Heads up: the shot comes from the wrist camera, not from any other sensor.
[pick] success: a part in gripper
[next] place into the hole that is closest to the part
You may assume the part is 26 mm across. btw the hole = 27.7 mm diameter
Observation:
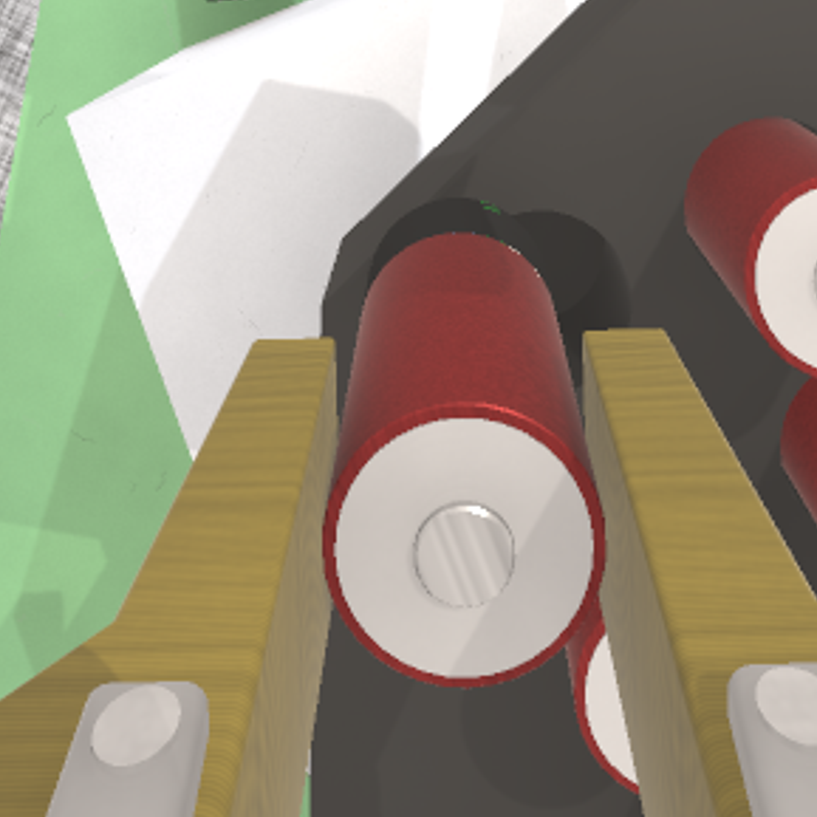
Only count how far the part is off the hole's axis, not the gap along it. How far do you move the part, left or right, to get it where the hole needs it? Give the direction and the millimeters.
12.2 mm right
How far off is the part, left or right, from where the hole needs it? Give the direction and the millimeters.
12.2 mm left
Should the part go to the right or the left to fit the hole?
It should go to the right.
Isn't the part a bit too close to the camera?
Yes
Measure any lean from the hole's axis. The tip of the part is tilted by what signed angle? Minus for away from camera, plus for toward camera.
+3°
